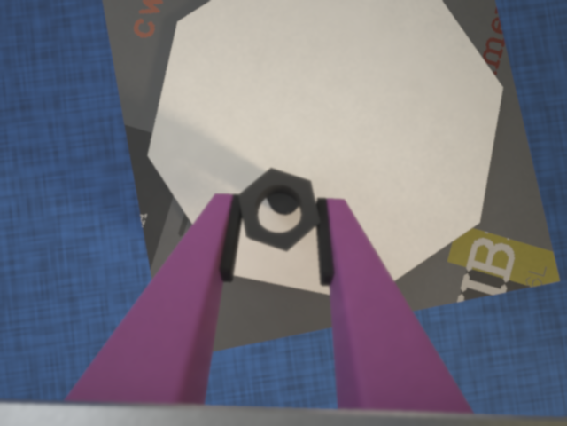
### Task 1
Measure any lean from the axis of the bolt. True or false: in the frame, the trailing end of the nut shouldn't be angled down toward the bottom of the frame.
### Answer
False
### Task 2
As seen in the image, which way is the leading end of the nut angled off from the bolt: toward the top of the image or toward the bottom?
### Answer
bottom
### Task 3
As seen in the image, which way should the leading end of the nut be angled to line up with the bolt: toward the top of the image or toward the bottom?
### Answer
top
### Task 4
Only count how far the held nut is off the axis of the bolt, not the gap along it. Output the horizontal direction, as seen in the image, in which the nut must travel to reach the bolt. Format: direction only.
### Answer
right
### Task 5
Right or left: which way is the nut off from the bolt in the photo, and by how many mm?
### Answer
Left, 1.4 mm
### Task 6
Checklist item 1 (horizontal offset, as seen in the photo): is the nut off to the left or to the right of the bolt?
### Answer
Left
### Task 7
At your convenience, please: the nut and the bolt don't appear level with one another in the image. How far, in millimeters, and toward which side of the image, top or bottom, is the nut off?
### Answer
Toward the bottom, 5.3 mm
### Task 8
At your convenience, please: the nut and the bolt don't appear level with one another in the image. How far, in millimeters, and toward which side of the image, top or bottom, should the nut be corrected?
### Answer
Toward the top, 5.3 mm
